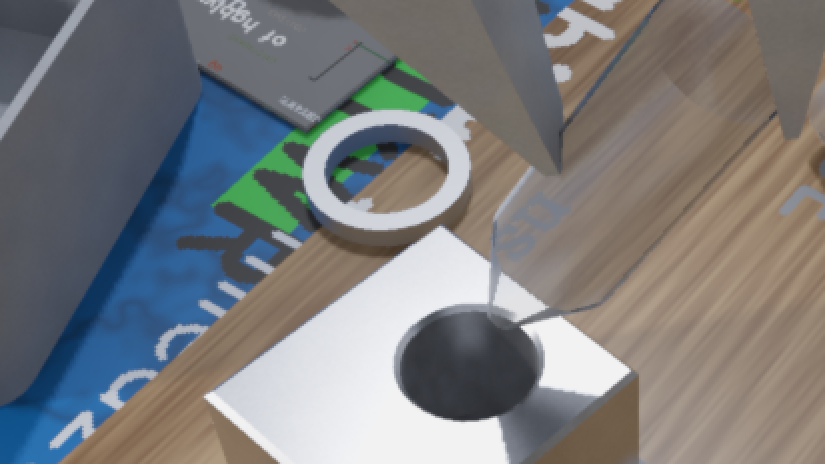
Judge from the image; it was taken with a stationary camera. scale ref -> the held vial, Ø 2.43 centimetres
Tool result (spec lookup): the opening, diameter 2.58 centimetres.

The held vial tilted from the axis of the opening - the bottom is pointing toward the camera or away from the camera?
away
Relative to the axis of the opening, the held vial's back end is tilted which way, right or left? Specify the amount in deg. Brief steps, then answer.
Bottom at [502, 315]
50 mm back along its center line: [635, 156]
If it were straight, that would be at [483, 115]
The difference has a component of 147.3 px right
At about 6.33 px/mm, that's 147.3 / 6.33 = 23.3 mm
Its back end leans asin(23.3 / 50) = 28° that way, so its bottom points left
So: 28° right
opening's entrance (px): [469, 361]
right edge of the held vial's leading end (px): [517, 317]
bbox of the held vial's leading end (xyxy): [486, 300, 517, 329]
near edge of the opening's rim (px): [475, 416]
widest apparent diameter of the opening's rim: 139 px
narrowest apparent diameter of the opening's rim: 109 px
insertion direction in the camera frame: [-0.05, 0.57, 0.82]
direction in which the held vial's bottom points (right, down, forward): [-0.52, 0.46, 0.72]
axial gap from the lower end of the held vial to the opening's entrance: 13.5 mm
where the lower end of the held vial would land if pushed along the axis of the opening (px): [506, 360]
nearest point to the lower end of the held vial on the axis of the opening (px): [463, 315]
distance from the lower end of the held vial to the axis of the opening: 6.8 mm
